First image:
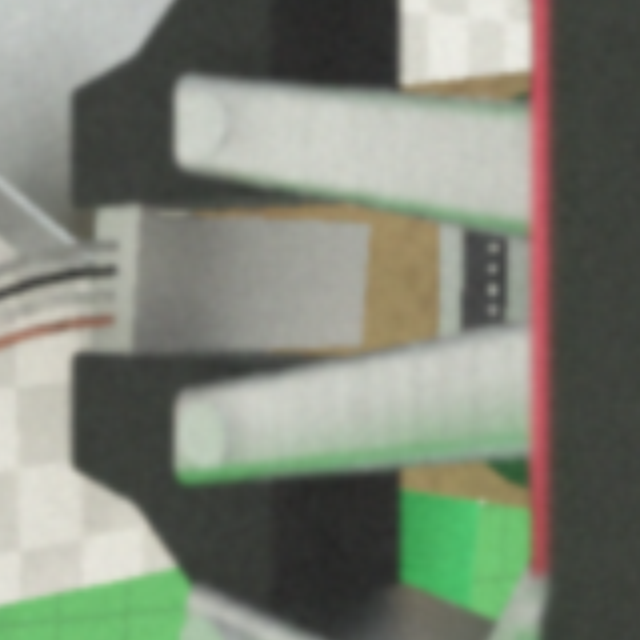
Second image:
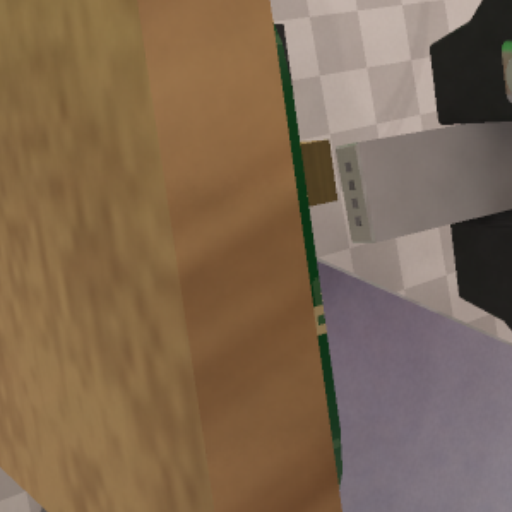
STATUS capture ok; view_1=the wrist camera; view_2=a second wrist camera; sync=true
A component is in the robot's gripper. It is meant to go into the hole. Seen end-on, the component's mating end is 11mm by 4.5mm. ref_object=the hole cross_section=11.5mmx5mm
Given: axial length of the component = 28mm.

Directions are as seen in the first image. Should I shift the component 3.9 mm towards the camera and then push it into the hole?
No. Twist the component 4° counterclockwise, as seen from its tail end. Then make that move, and slide it straight in.
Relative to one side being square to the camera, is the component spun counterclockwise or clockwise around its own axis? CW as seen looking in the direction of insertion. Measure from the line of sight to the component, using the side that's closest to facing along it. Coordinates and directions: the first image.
clockwise
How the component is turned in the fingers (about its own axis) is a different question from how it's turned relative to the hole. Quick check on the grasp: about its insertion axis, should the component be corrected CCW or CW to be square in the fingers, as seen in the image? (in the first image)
CCW
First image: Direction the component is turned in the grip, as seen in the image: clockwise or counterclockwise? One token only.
clockwise
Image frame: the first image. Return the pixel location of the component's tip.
[347, 282]
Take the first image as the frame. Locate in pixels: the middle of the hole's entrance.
[483, 279]
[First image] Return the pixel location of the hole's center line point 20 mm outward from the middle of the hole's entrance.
[345, 279]
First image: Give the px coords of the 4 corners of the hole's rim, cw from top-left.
[462, 219], [508, 218], [506, 340], [460, 337]
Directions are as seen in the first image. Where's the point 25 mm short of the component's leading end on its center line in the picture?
[145, 283]
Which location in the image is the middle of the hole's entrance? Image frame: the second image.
[251, 224]
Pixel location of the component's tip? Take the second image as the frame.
[353, 194]
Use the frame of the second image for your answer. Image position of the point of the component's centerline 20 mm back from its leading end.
[487, 166]
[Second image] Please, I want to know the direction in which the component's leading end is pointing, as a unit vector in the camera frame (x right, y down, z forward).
[-0.82, 0.15, -0.55]
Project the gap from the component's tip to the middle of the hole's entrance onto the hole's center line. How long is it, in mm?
15.0 mm
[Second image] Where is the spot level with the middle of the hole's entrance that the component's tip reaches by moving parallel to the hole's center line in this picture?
[232, 219]
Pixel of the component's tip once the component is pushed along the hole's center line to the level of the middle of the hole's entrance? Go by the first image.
[448, 282]
